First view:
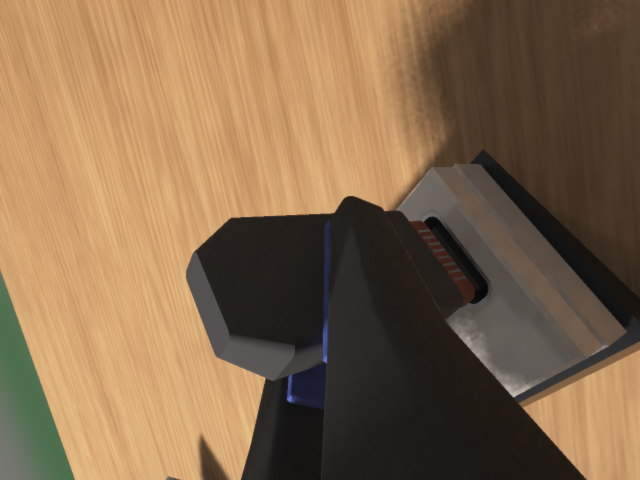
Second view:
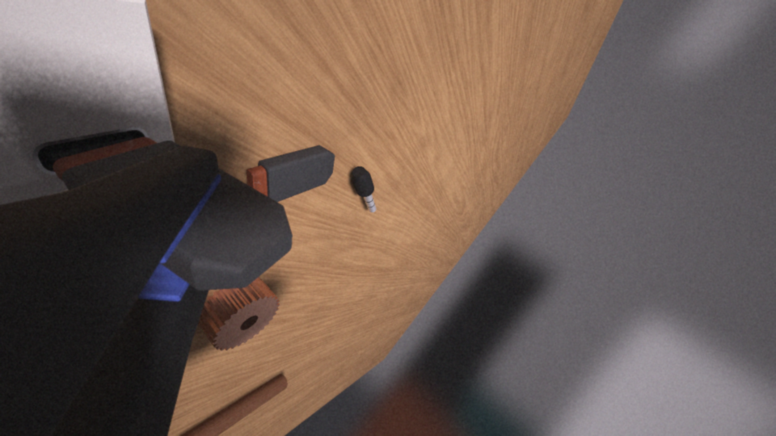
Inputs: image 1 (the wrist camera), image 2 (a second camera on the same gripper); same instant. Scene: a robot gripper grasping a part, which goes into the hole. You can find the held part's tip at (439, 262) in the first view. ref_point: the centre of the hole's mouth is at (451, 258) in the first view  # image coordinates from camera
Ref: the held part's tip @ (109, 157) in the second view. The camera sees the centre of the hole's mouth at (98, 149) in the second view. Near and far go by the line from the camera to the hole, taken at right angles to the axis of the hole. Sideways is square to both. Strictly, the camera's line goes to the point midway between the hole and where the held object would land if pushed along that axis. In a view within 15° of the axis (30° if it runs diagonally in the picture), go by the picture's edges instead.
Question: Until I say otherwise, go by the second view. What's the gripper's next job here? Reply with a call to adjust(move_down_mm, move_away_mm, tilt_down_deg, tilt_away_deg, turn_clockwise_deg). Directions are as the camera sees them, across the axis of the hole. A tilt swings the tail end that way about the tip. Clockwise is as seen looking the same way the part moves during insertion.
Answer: adjust(-0.1, 0.1, 2, -1, 2)
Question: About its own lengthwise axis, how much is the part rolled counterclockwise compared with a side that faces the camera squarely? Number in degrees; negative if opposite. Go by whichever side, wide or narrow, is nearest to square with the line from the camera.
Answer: -30
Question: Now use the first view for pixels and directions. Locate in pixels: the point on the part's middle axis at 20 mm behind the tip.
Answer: (362, 275)
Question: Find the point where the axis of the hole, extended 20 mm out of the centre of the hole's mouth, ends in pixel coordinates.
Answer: (382, 274)
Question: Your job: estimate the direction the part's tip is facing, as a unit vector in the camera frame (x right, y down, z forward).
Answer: [0.77, -0.08, 0.63]
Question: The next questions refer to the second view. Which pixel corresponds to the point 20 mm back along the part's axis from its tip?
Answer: (172, 197)
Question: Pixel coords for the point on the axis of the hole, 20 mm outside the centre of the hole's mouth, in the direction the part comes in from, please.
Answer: (156, 189)
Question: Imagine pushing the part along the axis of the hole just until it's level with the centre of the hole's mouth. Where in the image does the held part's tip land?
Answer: (98, 149)
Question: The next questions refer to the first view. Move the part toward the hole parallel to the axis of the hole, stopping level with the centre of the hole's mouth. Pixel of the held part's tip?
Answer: (451, 259)
